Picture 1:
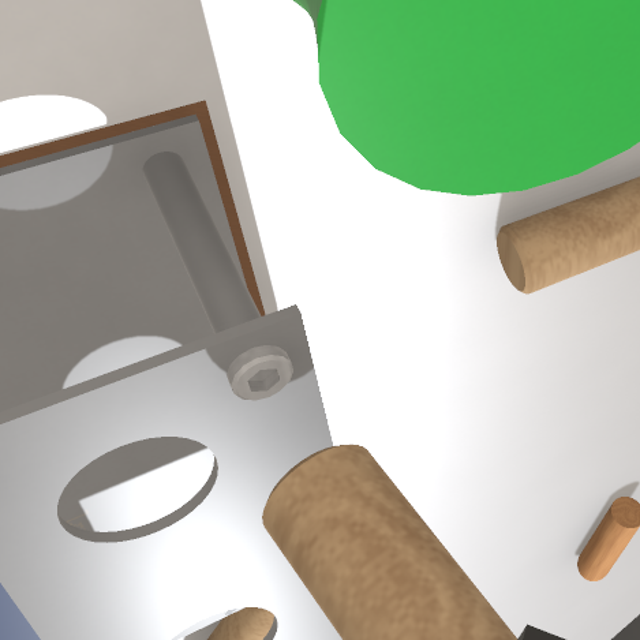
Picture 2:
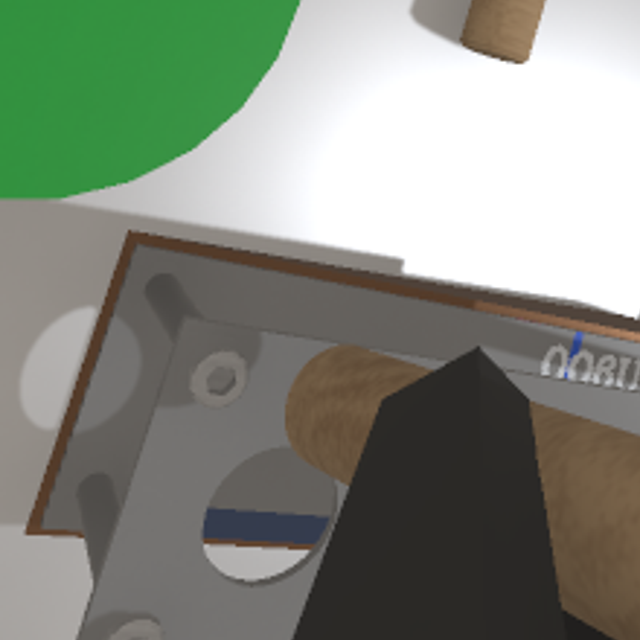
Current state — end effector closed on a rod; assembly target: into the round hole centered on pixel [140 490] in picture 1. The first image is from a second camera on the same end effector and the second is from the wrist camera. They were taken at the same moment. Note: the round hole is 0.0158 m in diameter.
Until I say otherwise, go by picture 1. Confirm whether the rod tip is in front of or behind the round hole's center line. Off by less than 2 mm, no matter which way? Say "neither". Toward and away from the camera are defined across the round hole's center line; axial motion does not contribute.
neither
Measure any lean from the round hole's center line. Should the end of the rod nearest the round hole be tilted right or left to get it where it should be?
right
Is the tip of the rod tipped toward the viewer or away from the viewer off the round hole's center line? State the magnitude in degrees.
toward, 5°
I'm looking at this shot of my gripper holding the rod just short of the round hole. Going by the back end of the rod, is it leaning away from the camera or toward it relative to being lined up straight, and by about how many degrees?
Away from the camera, 5°
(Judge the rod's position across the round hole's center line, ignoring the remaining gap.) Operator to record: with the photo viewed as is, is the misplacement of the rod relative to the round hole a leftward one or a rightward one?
Rightward
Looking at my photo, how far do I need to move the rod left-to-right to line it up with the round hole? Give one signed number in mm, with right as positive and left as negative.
-15.8 mm
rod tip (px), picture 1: (314, 483)
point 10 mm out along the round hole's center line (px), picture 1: (165, 564)
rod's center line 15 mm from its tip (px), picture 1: (391, 587)
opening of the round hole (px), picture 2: (272, 516)
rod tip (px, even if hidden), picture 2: (335, 404)
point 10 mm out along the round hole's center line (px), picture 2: (297, 559)
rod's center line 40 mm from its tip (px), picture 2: (563, 503)
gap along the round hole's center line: 8.4 mm
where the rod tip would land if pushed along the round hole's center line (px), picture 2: (312, 378)
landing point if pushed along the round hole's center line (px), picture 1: (287, 428)
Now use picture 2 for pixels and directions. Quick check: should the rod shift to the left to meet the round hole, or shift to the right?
It should shift to the left.
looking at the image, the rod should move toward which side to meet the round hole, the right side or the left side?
the left side
